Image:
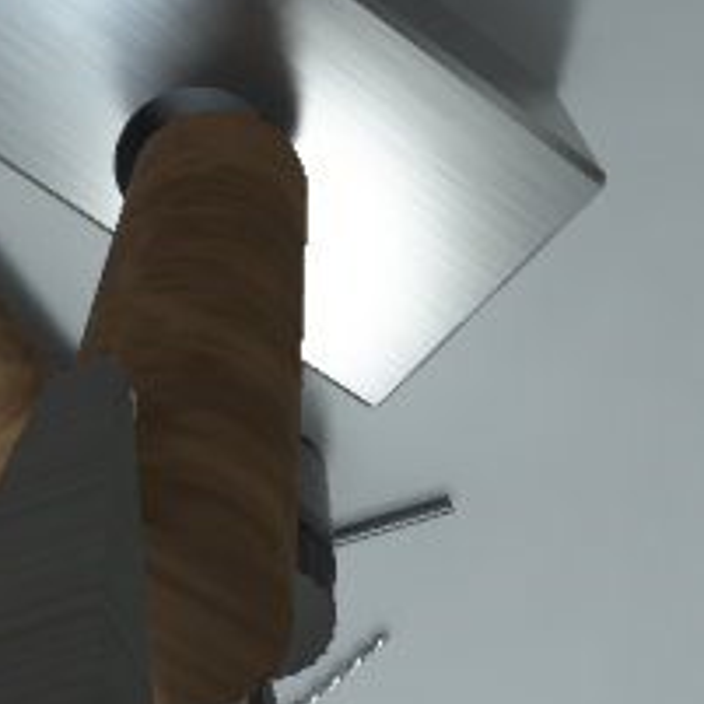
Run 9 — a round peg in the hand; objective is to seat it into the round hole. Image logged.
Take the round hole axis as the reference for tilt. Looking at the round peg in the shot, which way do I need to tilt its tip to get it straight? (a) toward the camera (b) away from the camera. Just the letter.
b

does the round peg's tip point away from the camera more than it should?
no

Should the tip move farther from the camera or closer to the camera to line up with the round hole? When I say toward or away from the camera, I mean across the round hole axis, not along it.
farther

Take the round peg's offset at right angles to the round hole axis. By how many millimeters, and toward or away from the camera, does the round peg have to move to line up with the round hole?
1.6 mm away from the camera.

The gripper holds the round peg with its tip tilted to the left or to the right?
The tip is tilted to the right.

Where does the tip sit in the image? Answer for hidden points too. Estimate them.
(220, 187)

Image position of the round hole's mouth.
(198, 166)

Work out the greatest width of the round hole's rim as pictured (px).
170 px

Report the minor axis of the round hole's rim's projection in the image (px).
153 px

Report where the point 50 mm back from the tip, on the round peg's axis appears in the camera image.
(189, 372)

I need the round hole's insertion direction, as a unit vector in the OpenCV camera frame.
[0.07, -0.45, 0.89]

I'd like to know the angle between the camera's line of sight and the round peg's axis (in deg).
28 degrees

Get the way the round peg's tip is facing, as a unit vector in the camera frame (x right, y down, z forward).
[0.14, -0.48, 0.87]

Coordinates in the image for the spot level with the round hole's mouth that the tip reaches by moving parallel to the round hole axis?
(221, 159)

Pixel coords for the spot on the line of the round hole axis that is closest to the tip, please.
(196, 195)

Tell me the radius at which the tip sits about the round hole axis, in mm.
4.1 mm
